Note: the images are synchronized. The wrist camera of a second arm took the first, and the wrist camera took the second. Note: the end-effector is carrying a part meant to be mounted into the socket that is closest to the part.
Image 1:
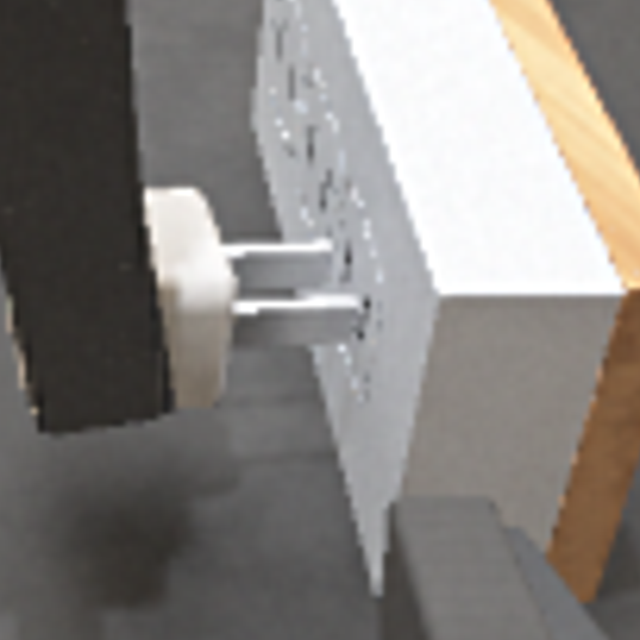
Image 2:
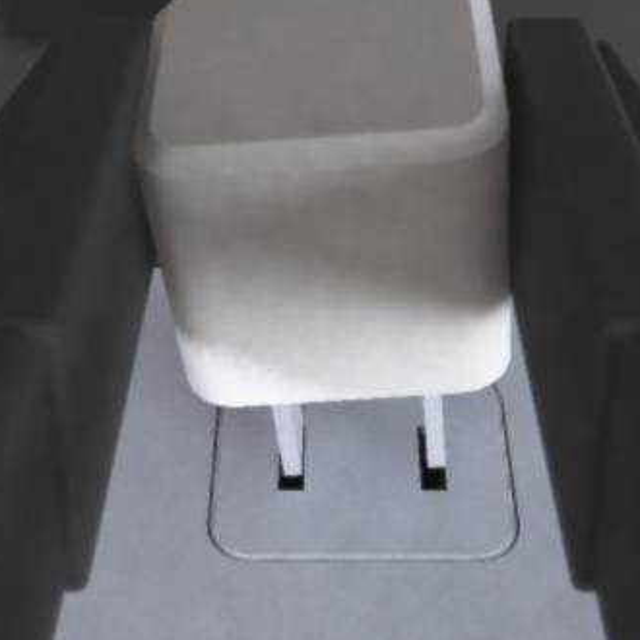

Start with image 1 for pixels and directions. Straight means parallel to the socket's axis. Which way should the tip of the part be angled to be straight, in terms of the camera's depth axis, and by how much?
Toward the camera, 5°
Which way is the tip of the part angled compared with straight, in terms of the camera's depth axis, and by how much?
Away from the camera, 5°
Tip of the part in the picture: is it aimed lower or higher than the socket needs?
higher
